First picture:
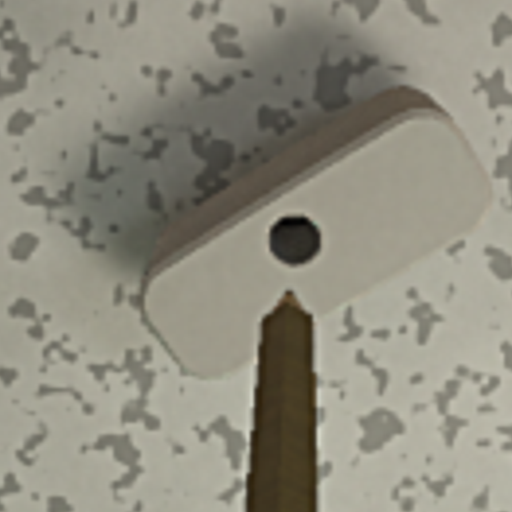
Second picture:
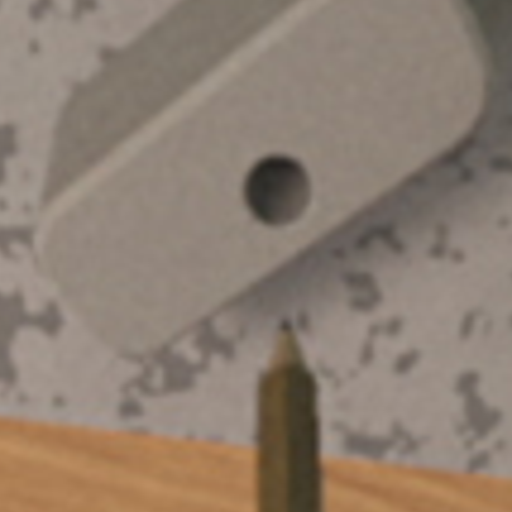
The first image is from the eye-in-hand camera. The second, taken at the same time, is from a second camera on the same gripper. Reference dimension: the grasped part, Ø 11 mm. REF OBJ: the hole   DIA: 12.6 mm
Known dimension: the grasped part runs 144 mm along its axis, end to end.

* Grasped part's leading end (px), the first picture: (289, 291)
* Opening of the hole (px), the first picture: (294, 240)
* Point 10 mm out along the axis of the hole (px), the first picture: (294, 251)
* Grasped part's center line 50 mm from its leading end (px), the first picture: (286, 397)
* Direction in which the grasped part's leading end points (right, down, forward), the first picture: [0.02, -0.50, 0.87]
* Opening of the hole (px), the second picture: (278, 193)
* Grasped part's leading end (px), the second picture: (285, 322)
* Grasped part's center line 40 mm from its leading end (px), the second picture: (289, 468)
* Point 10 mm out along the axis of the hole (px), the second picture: (278, 223)
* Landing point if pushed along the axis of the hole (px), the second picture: (287, 194)
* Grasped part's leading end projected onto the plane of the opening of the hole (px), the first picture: (287, 239)
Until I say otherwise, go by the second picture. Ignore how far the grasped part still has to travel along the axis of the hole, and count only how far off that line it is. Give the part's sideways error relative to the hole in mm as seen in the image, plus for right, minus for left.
+1.5 mm
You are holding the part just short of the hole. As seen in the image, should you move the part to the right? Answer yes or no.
No
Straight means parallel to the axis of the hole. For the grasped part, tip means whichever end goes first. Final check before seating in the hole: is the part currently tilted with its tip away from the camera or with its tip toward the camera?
It is tilted with its tip 2° away from the camera.
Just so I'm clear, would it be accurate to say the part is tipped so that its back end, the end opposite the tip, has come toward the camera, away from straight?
Yes
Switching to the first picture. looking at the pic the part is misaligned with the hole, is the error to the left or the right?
to the left
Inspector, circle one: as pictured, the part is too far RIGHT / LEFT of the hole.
Left
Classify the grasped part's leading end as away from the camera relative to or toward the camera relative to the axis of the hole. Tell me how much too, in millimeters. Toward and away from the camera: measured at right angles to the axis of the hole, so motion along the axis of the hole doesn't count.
Toward, 0.2 mm
